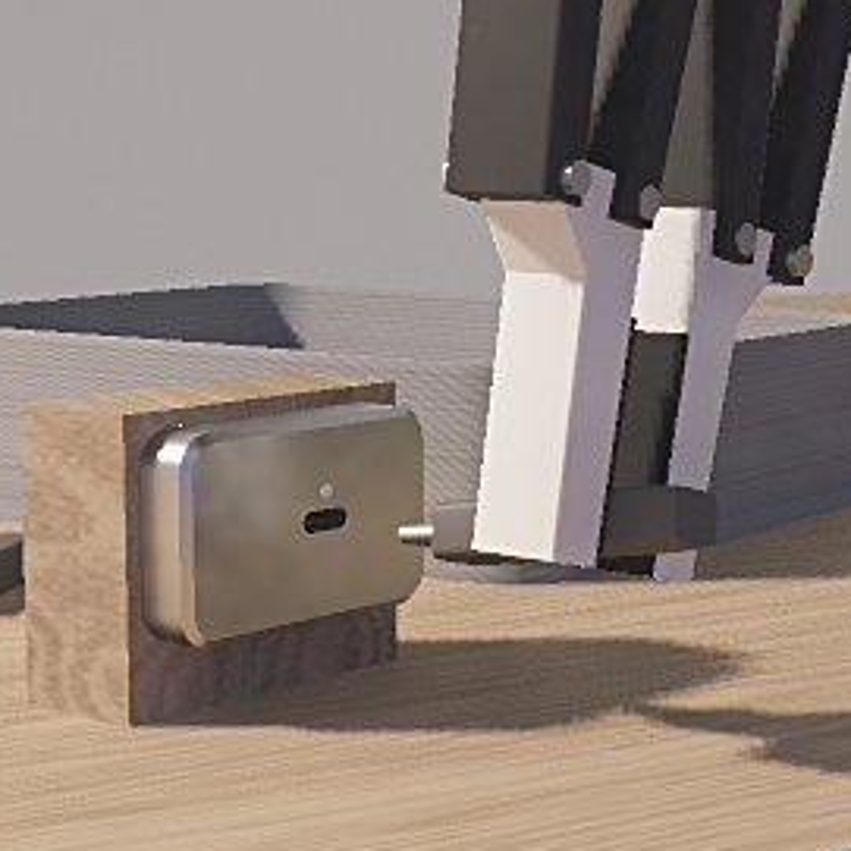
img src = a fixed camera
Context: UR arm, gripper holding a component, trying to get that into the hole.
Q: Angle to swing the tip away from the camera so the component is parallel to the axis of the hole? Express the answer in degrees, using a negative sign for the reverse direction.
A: 1.1

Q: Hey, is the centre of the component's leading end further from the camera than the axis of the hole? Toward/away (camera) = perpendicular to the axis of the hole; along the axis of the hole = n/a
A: yes

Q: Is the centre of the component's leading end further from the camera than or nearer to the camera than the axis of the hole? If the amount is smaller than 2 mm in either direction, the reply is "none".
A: further

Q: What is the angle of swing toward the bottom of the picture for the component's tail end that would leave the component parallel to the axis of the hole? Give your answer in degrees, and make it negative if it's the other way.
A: 9.7

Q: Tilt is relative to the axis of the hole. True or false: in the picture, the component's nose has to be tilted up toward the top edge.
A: True

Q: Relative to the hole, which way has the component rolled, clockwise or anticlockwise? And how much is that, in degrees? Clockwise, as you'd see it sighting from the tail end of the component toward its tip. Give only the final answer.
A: clockwise, 13.9°

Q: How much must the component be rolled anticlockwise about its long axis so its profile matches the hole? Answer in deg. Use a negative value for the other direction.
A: 13.9

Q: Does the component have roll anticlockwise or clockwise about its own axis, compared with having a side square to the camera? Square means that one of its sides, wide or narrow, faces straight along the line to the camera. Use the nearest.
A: clockwise
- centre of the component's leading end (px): (416, 537)
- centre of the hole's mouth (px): (325, 520)
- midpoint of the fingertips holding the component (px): (584, 566)
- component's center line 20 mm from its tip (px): (529, 529)
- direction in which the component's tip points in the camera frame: [-0.82, 0.08, 0.57]
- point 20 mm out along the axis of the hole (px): (429, 534)

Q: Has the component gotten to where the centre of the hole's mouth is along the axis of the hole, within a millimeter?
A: no
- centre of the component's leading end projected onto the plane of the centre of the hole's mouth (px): (337, 526)
